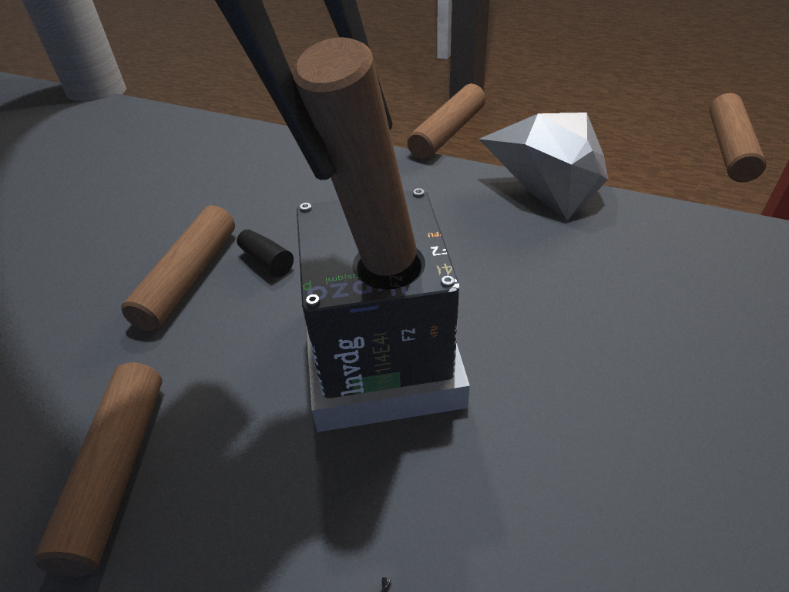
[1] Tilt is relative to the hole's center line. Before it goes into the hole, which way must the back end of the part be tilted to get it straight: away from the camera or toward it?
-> The back end must be tilted 12° away from the camera.
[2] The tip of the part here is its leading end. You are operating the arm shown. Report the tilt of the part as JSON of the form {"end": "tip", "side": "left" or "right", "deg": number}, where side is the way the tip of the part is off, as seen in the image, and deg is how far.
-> {"end": "tip", "side": "right", "deg": 8}
